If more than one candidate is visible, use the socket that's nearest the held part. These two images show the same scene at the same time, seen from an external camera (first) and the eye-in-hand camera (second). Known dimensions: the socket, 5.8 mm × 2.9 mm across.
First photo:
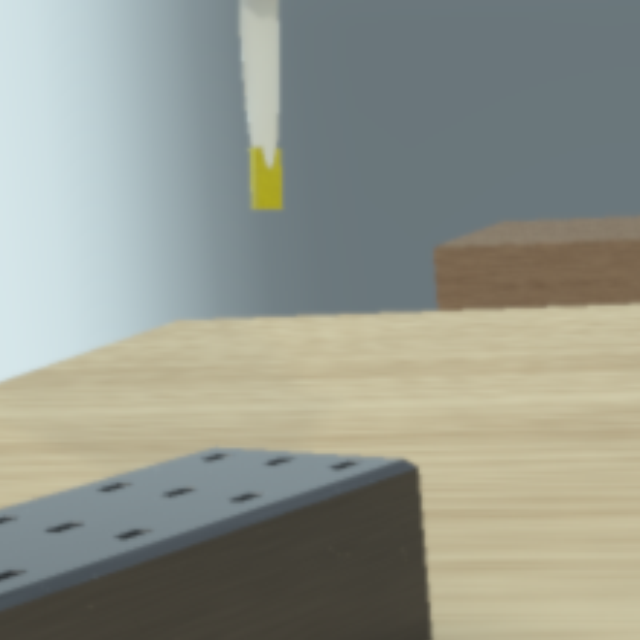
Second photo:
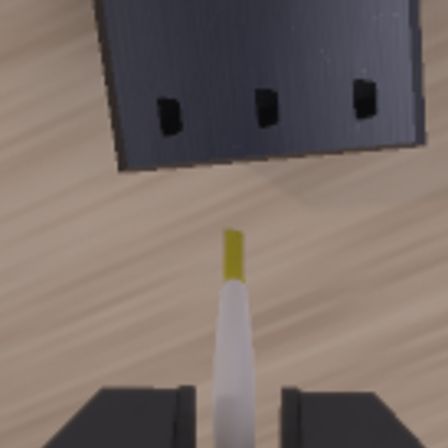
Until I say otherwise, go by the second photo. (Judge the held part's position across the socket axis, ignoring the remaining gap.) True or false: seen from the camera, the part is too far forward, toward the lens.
True
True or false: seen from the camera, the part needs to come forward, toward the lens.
False
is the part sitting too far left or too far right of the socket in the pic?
too far left
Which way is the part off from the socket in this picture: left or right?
left
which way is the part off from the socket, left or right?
left
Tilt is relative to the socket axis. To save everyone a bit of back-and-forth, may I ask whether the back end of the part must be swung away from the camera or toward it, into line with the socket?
Toward
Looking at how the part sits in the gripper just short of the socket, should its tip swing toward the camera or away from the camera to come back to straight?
Its tip should swing 5° away from the camera.
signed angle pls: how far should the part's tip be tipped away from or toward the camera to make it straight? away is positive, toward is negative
+5°
